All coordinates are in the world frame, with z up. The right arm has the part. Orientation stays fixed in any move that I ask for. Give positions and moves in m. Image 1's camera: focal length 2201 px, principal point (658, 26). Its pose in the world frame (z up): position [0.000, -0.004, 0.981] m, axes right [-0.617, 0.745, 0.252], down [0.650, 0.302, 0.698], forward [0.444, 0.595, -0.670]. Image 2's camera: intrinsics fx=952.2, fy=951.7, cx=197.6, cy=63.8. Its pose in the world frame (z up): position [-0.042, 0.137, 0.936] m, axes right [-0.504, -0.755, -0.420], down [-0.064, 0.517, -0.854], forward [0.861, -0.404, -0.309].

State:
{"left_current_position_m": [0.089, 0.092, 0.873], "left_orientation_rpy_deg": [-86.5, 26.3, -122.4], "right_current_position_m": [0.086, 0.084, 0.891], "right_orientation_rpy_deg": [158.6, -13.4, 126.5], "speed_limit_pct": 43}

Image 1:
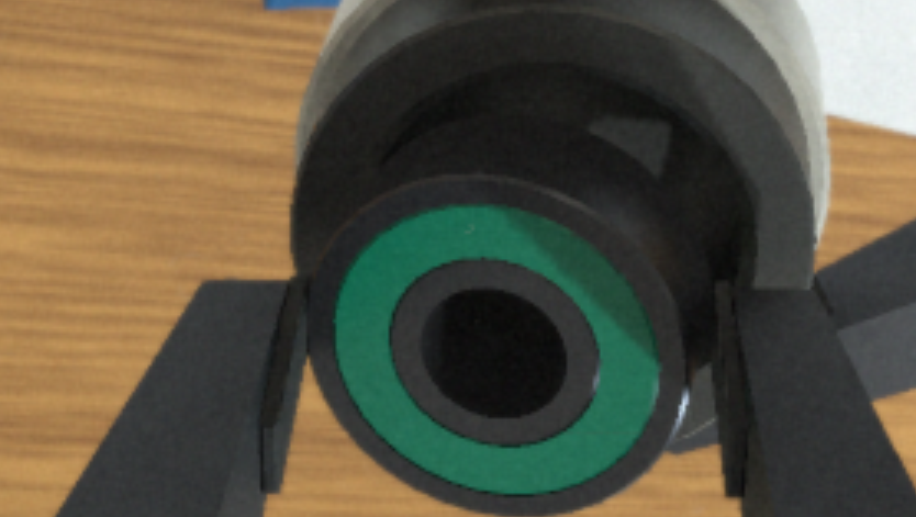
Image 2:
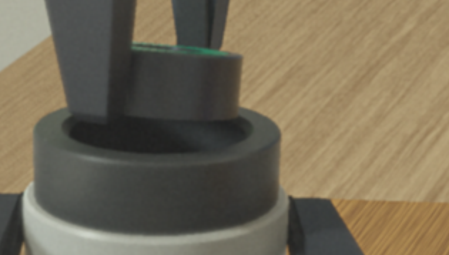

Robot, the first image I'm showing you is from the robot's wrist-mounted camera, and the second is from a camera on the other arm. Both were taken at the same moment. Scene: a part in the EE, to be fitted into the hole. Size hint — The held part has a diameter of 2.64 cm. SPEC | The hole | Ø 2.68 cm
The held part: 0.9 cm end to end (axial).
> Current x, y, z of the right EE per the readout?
[0.086, 0.084, 0.891]
